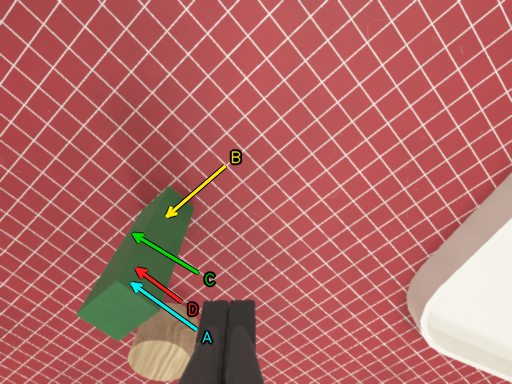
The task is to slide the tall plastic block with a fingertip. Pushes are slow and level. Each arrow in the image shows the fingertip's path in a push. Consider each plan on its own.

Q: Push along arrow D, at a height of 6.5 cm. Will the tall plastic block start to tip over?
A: Yes.

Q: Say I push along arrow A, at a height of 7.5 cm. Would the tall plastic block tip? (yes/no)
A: yes
